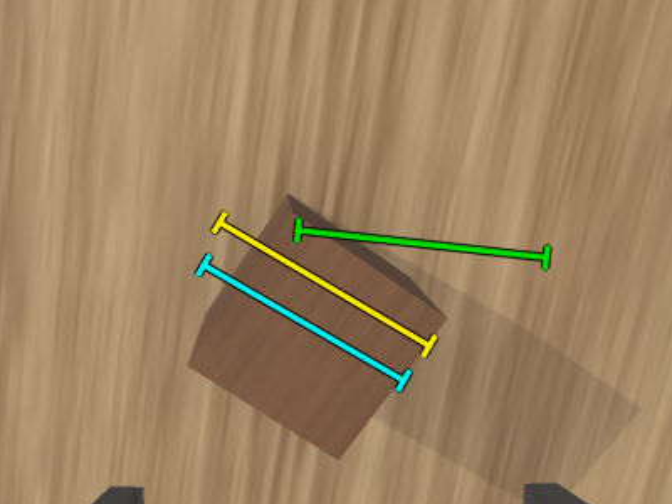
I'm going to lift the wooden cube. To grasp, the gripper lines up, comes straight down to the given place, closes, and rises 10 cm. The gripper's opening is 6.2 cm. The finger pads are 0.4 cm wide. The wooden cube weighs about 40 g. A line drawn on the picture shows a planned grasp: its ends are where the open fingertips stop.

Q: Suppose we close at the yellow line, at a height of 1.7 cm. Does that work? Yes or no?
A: Yes
